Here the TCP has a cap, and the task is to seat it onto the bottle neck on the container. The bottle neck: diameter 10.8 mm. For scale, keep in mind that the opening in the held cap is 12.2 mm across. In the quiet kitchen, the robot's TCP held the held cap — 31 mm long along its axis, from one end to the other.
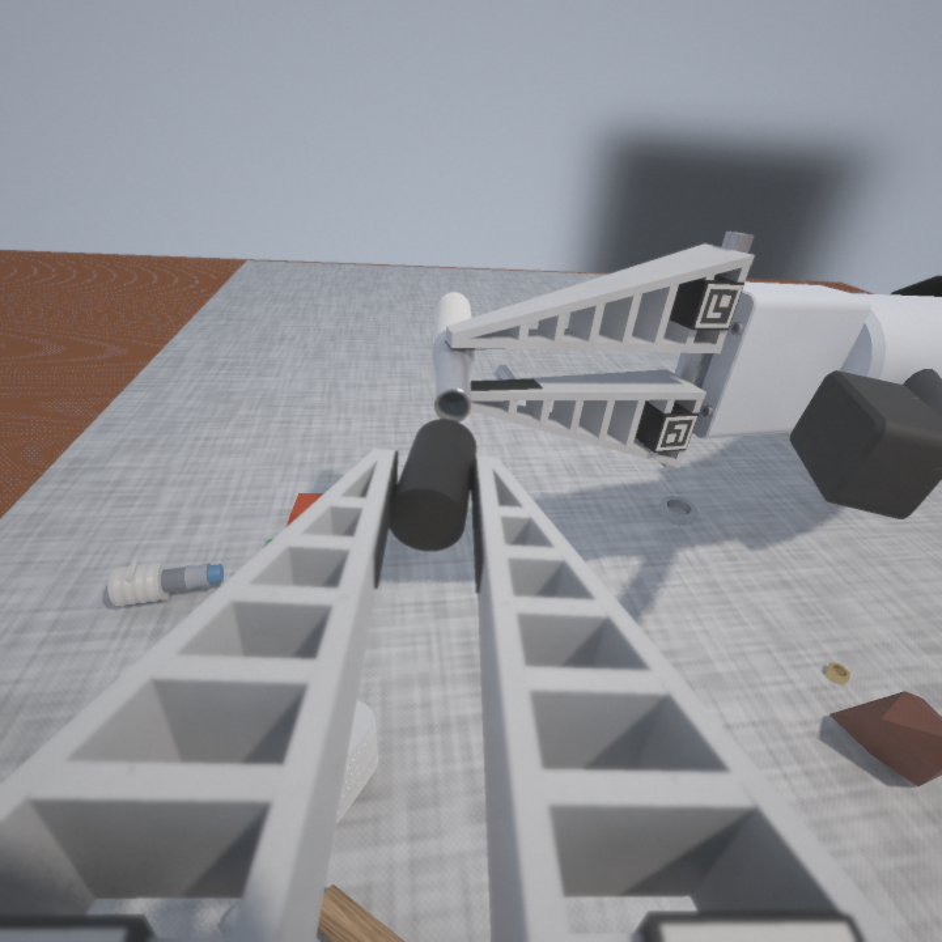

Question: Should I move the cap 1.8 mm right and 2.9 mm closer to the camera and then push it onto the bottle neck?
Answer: No. Tilt the cap's back end 6° right, pivoting on its leading end. Then make that move, and push it straight on.
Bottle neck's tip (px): (453, 406)
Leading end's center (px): (445, 446)
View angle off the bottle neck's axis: 24°
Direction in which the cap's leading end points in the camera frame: [0.08, -0.52, 0.85]
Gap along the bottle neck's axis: 18.9 mm
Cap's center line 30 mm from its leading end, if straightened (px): (443, 516)
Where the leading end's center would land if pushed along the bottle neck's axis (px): (446, 415)
